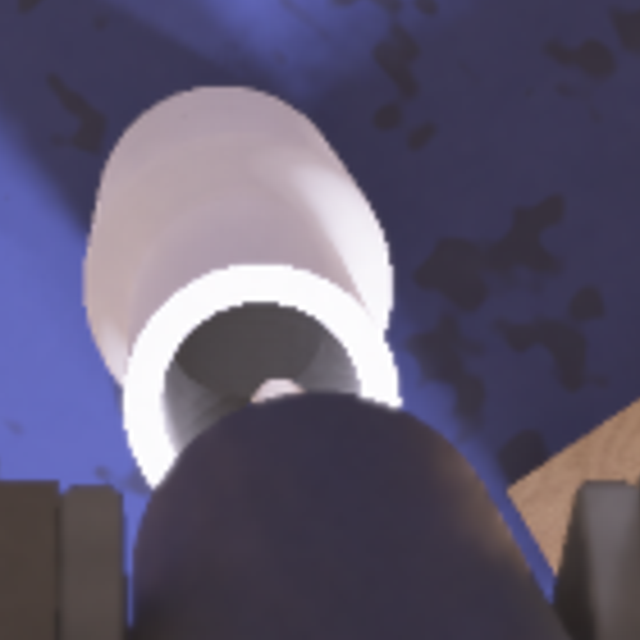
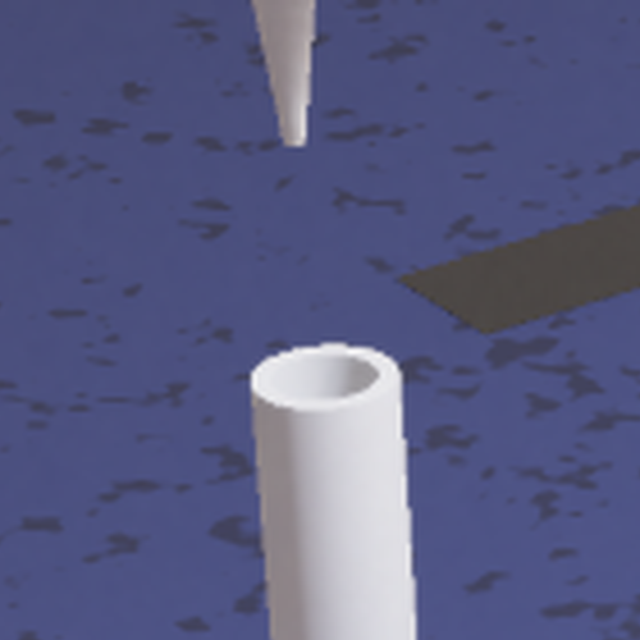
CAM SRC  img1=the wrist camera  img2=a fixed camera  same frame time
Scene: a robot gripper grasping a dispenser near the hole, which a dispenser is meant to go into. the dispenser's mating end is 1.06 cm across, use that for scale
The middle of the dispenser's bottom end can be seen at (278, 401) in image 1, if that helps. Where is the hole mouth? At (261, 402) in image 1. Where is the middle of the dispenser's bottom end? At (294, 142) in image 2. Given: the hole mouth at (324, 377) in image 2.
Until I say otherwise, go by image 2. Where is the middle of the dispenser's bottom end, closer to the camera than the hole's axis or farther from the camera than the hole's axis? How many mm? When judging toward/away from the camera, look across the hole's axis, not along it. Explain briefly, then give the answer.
Leading end at (294, 142), hole at (324, 377)
Gap along the axis ≈ 23.9 mm
Pushed straight in, it lands at (310, 360)
Its miss has a component of 18.2 px farther from the camera
Scale that way ≈ 4.08 px/mm
Offset = 18.2 / 4.08 = 4.5 mm
Answer: farther, 4.5 mm
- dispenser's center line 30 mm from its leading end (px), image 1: (316, 565)
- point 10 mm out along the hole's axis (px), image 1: (268, 439)
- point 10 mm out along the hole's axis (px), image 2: (318, 287)
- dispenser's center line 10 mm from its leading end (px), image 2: (287, 49)
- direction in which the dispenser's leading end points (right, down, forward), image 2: [0.03, 0.83, 0.55]
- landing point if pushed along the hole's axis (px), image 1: (258, 318)
